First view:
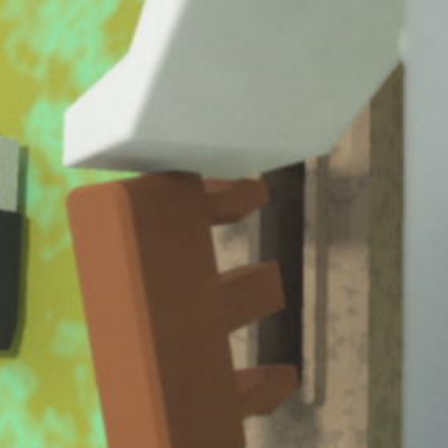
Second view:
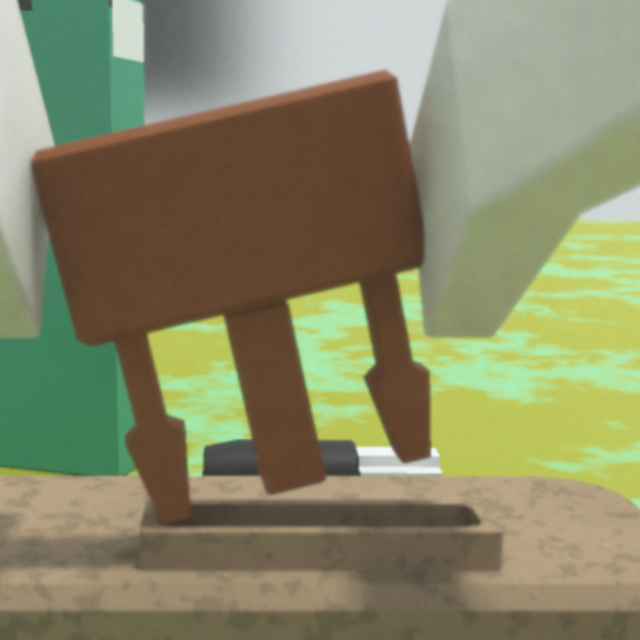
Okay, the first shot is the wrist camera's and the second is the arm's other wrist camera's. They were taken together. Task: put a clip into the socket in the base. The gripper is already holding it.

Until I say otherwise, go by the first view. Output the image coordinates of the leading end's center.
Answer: [265, 285]

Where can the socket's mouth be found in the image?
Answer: [280, 268]

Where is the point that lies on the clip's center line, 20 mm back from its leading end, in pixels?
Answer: [200, 312]

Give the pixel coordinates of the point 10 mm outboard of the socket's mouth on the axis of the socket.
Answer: [248, 264]

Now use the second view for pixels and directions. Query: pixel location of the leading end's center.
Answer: [293, 481]

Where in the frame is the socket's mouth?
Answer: [317, 515]

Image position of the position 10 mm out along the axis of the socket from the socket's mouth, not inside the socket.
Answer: [319, 426]

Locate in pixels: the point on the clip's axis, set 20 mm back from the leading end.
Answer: [254, 306]

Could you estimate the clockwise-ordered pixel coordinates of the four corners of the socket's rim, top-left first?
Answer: [160, 504], [469, 504], [485, 526], [155, 526]

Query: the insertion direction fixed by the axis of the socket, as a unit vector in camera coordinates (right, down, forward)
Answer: [0.00, 0.98, 0.19]

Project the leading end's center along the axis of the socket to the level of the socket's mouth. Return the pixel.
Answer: [293, 512]

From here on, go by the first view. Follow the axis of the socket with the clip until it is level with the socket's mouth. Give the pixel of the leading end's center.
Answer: [276, 286]

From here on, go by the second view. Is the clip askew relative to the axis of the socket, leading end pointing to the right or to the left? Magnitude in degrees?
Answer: Right, 13 degrees

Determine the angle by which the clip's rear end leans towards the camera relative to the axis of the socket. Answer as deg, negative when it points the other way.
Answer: +3

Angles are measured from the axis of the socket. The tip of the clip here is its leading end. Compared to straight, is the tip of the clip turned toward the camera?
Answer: No

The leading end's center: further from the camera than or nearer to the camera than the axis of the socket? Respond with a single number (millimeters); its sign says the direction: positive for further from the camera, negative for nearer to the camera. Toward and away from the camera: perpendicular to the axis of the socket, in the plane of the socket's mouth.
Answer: +0.5

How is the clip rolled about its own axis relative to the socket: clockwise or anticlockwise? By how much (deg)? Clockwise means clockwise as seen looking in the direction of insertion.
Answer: Anticlockwise, 5 degrees

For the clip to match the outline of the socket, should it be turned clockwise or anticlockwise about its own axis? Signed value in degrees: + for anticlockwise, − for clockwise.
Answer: -5

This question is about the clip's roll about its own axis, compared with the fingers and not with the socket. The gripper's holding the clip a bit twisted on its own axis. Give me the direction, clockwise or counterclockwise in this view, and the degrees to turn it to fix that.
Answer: Clockwise, 5°

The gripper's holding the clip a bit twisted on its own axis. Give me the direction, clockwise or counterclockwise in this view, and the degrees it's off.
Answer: Counterclockwise, 5°
